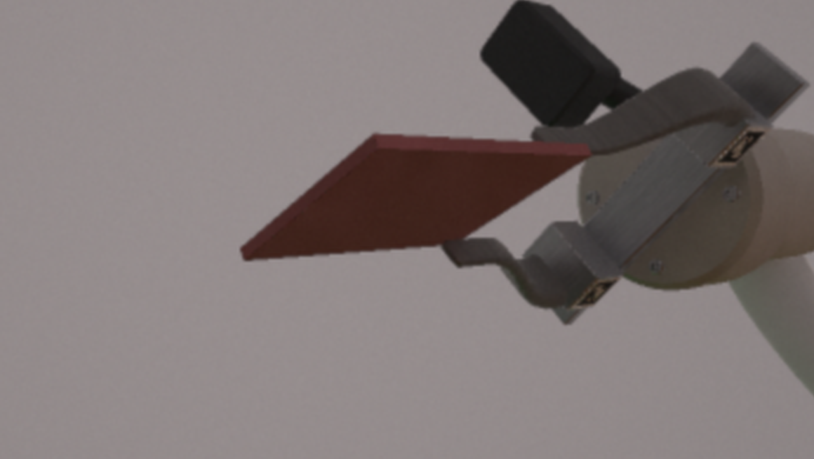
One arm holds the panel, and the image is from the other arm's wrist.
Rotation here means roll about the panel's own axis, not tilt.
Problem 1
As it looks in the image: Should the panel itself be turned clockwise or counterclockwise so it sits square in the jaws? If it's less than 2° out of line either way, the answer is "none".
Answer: counterclockwise
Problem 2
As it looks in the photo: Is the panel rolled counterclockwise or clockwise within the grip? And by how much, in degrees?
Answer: clockwise, 16.2°
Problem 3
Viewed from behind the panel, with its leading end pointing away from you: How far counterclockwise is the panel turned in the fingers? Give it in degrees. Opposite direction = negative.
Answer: 16.2
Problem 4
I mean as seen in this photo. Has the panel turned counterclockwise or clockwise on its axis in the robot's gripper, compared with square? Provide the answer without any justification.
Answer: clockwise
